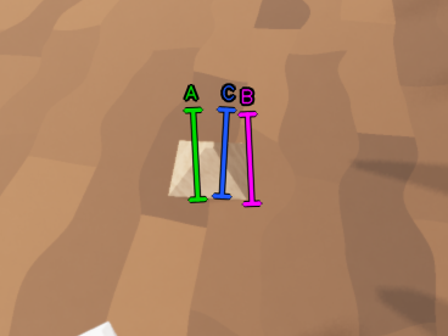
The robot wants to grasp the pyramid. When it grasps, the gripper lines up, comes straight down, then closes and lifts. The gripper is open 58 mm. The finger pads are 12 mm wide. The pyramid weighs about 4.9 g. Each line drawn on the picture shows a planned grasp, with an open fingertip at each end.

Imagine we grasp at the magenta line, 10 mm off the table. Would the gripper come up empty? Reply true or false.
true
